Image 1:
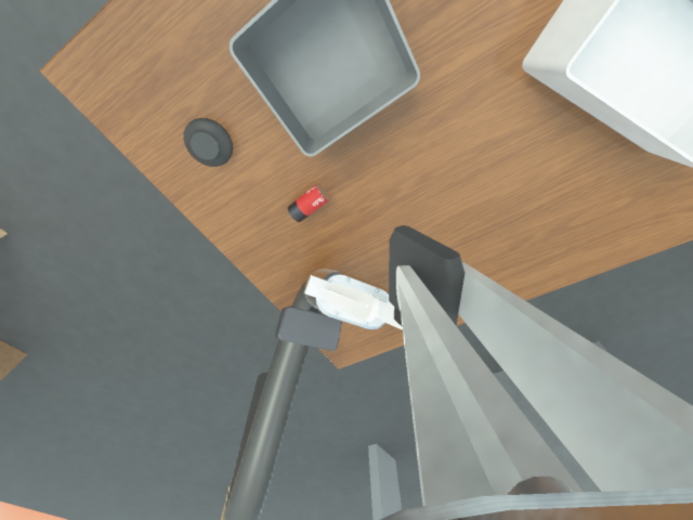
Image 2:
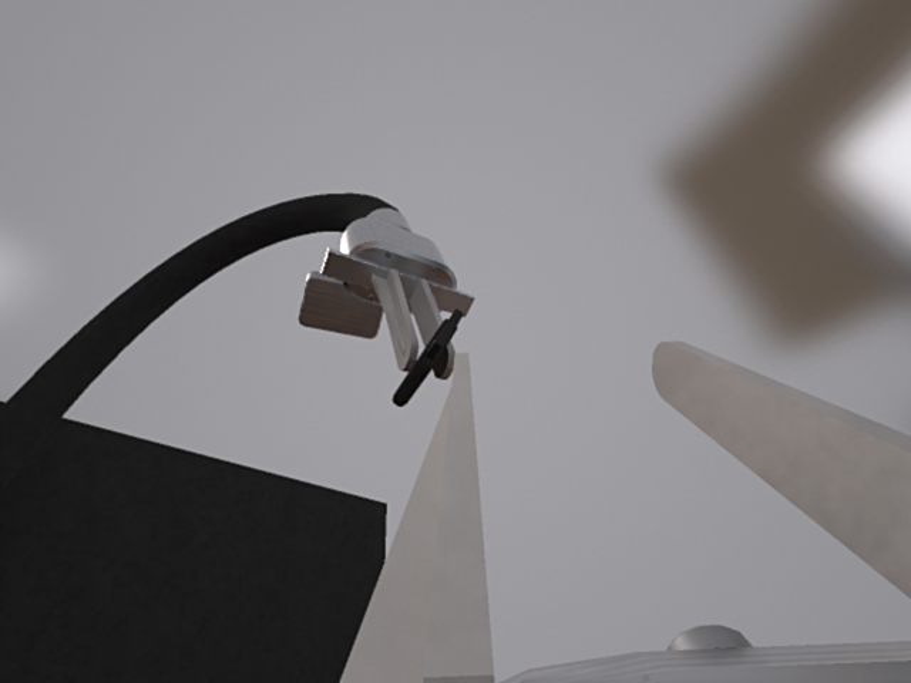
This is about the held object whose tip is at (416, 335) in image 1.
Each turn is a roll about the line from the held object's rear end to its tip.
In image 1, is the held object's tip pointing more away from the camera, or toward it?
away
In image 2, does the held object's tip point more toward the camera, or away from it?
toward
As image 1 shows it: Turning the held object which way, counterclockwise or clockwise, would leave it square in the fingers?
clockwise
